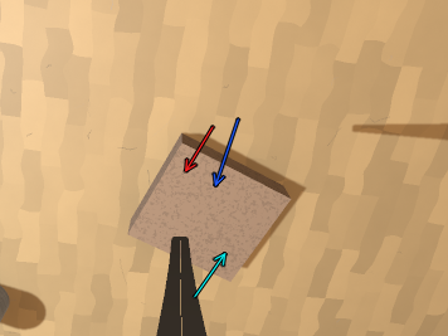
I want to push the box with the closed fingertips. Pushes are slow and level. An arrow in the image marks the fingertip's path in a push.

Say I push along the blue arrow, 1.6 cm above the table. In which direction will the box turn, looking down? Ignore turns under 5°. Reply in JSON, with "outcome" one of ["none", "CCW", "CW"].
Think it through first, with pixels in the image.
The push goes from (238, 119) to (215, 184).
In the image, it goes mostly down.
The center of mass is at (206, 209).
The push's line passes through the center of mass.
Pushing down, through the center of mass, slides it with almost no turn.
Answer: {"outcome": "none"}
